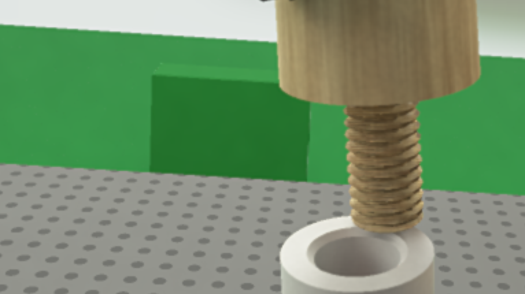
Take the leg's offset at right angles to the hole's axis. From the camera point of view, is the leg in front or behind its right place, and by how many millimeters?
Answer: Behind, 8.1 mm

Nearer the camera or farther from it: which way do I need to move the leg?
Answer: Nearer the camera.

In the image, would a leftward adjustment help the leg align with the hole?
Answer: Yes

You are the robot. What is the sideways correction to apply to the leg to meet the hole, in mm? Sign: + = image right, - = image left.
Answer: -4.0 mm

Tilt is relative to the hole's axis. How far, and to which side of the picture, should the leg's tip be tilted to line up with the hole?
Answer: 2.0° to the left

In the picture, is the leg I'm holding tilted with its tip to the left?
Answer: No
